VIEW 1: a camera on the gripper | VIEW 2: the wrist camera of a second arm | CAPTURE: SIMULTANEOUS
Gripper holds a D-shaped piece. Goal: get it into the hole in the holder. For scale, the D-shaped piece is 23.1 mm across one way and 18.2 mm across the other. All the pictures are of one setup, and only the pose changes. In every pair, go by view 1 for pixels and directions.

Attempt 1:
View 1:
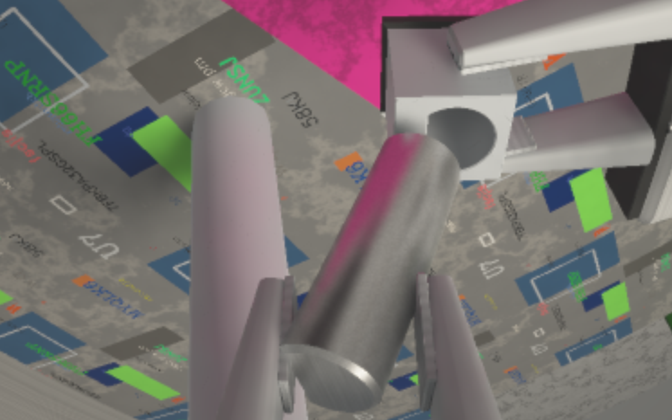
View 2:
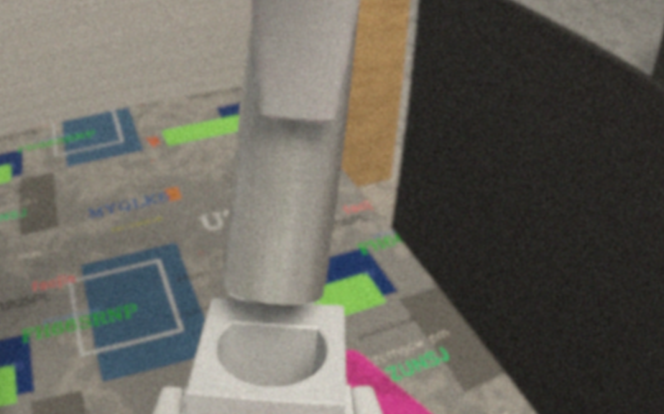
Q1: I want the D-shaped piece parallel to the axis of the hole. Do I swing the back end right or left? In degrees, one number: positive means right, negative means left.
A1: 19

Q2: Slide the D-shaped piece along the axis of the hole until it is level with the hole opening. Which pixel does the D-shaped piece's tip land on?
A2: (416, 146)

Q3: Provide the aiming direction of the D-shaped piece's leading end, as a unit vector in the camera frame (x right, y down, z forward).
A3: [0.37, -0.52, 0.77]

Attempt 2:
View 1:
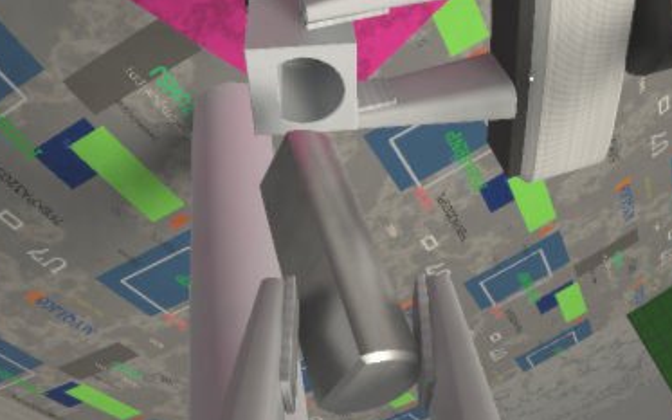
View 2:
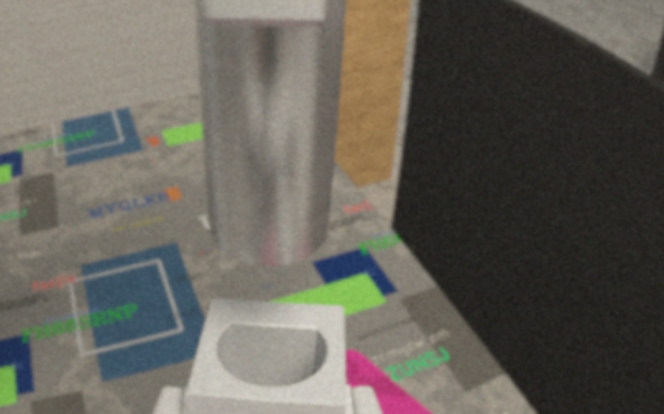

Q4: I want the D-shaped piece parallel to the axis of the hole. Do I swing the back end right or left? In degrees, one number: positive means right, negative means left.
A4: -11

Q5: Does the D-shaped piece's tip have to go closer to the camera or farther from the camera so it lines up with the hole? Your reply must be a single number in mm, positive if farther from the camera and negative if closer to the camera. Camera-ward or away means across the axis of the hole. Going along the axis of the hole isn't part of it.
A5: -1.5

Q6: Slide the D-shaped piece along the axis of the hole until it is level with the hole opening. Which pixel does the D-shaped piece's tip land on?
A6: (292, 97)

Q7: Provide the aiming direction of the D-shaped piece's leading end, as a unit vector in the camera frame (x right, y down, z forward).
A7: [-0.24, -0.55, 0.80]

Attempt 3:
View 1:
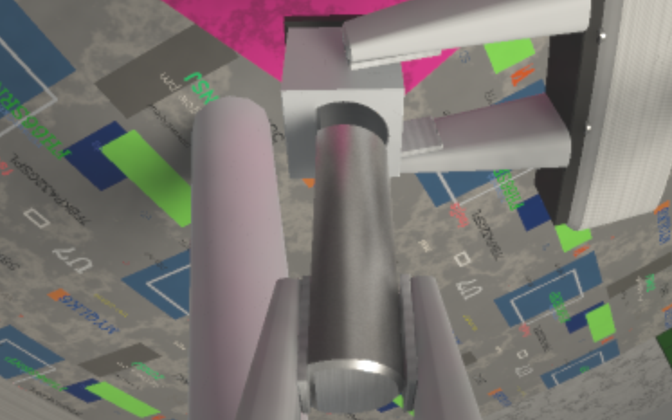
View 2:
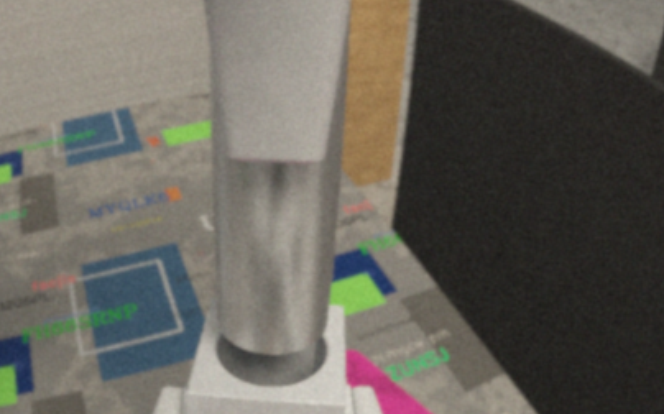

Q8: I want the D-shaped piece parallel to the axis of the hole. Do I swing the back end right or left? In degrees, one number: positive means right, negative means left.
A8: 0

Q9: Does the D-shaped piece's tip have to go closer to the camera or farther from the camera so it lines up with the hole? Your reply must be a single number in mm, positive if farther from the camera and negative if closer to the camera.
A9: 0.0

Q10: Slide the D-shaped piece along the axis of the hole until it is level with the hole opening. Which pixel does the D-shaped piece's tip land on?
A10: (343, 137)

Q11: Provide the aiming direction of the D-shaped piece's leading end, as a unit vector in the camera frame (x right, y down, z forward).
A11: [0.02, -0.58, 0.81]

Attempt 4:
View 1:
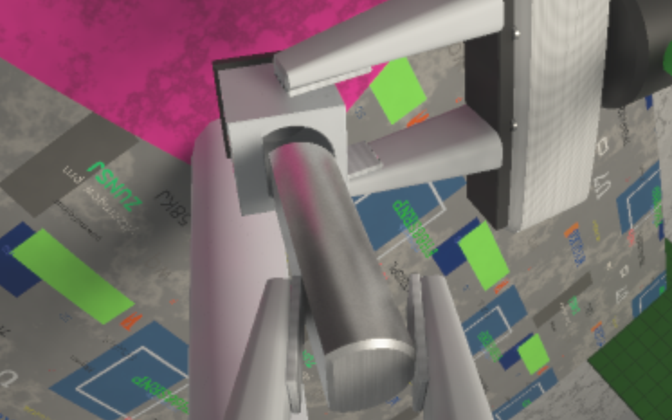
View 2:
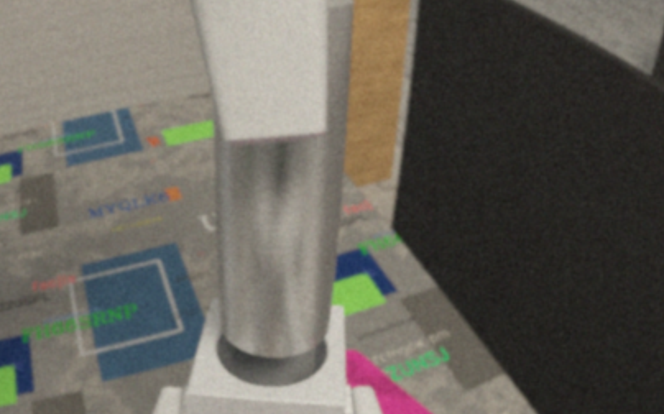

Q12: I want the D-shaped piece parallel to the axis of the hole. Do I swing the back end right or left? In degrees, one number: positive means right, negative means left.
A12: 0

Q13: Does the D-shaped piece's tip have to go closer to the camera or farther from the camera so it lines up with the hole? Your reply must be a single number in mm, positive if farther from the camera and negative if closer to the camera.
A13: 0.4

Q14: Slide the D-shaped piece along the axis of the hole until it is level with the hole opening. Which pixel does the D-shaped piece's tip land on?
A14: (291, 162)

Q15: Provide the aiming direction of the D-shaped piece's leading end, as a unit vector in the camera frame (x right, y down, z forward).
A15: [-0.22, -0.45, 0.87]
